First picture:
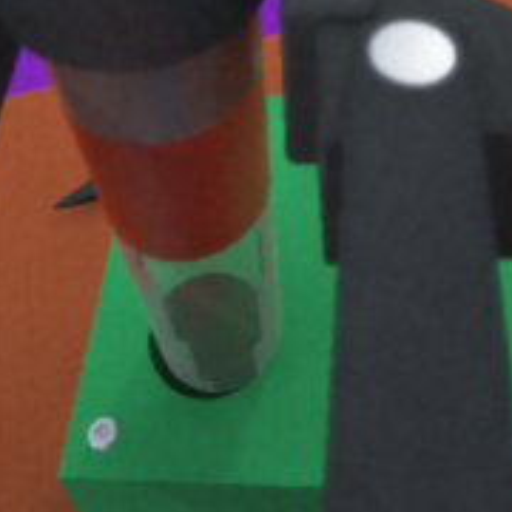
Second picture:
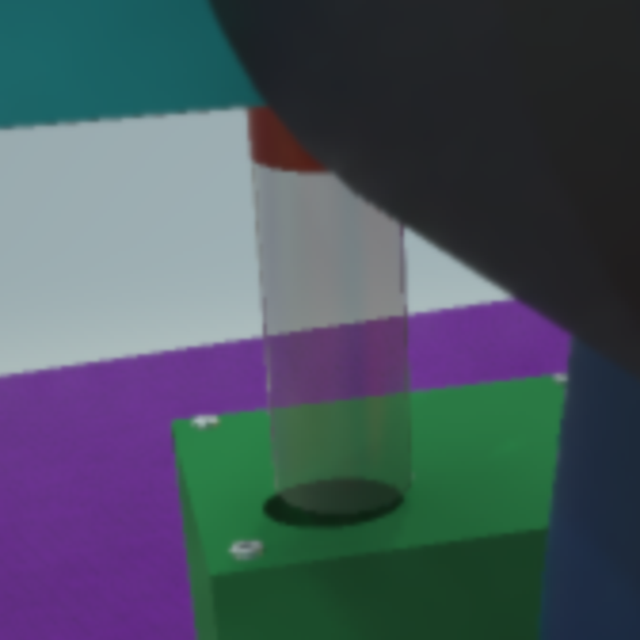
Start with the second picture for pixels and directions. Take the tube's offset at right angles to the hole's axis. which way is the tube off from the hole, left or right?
right
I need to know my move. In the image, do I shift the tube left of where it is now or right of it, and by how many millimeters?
Left of it, 1.7 mm
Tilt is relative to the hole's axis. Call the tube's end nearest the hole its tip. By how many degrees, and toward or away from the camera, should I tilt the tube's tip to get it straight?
7 degrees, toward the camera.
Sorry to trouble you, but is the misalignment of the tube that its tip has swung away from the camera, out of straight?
Yes
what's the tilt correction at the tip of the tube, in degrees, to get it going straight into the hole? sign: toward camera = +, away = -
+7°
